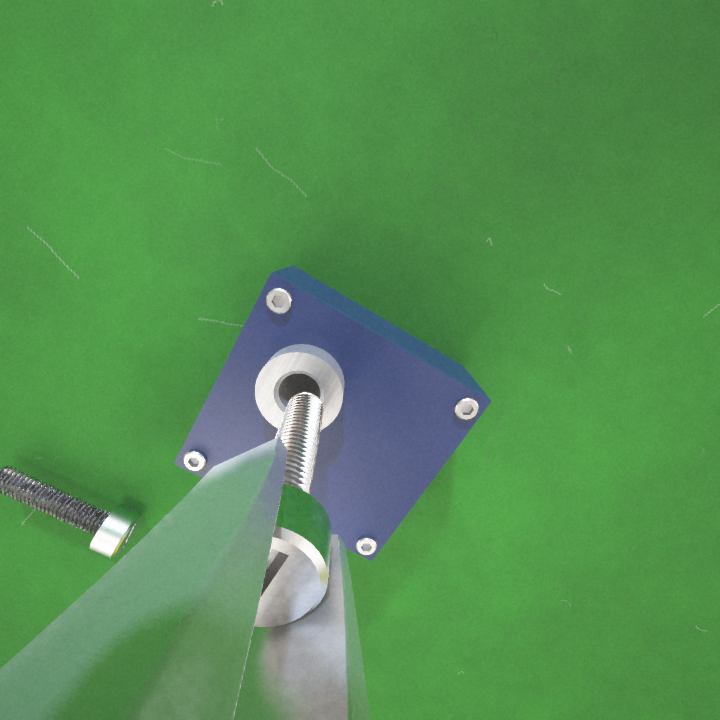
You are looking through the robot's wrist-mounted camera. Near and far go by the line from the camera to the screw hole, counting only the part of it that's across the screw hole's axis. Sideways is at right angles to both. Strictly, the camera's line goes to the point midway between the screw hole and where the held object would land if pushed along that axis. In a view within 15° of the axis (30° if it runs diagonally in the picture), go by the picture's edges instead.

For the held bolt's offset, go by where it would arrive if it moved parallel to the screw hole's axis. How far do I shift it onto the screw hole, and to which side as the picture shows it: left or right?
3 mm to the left

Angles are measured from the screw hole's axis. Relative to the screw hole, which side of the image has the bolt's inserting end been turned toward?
Left

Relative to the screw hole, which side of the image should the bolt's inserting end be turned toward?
Right

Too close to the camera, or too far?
Too far.

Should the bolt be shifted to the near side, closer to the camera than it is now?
Yes

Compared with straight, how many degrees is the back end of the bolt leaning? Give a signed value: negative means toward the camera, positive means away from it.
+2.0°

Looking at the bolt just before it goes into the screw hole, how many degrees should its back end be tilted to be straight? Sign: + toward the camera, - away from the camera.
+2.0°

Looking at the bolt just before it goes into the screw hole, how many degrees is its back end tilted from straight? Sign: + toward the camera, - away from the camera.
-2.0°
